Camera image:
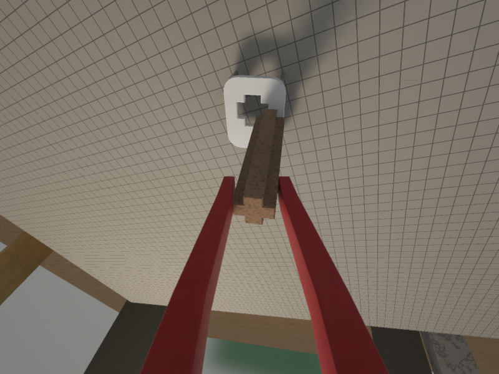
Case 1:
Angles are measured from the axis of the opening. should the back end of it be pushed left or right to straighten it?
left

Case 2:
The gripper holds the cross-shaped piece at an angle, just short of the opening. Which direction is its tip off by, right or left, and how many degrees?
Left, 3 degrees

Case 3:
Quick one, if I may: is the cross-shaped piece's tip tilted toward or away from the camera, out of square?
Toward

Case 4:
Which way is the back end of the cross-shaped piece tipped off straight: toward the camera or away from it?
The back end is tipped away from the camera.

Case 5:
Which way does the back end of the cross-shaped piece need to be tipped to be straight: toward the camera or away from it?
The back end needs to be tipped toward the camera.

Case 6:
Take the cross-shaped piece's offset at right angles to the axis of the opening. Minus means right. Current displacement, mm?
-20.3 mm

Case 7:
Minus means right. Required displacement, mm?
20.3 mm

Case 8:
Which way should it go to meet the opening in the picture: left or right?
Left
